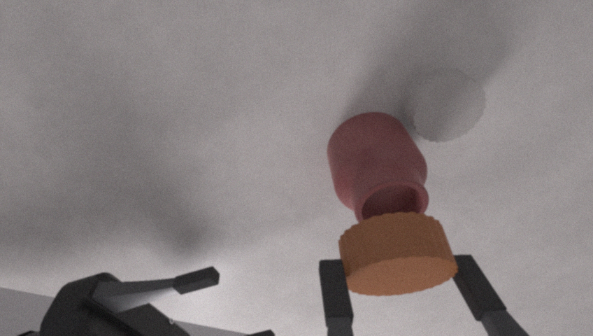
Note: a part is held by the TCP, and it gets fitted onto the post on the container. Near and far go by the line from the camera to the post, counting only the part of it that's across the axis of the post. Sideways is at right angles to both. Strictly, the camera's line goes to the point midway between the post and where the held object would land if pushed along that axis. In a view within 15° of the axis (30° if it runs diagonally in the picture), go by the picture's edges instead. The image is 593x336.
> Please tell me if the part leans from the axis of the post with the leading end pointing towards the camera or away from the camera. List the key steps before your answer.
If it were straight, the part would be seen about 52° from end-on
It's seen about 66° from end-on
Its back end leans 66 - 52 = 14° away from the camera, so its leading end points towards the camera
Answer: towards
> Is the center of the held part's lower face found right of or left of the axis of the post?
left
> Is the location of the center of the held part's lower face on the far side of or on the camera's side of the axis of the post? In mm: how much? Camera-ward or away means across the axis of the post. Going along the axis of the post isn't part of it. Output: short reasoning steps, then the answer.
Leading end at (389, 238), post at (391, 208)
Gap along the axis ≈ 25.1 mm
Pushed straight on, it lands at (375, 201)
Its miss has a component of 12.4 px towards the camera
Scale that way ≈ 1.32 px/mm
Offset = 12.4 / 1.32 = 9.4 mm
Answer: camera's side, 9.4 mm
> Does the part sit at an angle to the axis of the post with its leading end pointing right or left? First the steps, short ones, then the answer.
Leading end at (389, 238)
10 mm back along its center line: (394, 259)
If it were straight, that would be at (395, 256)
The difference has a component of 2.5 px left
At about 2.33 px/mm, that's 2.5 / 2.33 = 1.1 mm
Its back end leans asin(1.1 / 10) = 6° that way, so its leading end points right
Answer: right
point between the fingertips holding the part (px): (394, 262)
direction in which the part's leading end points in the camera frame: [-0.04, -0.78, 0.63]
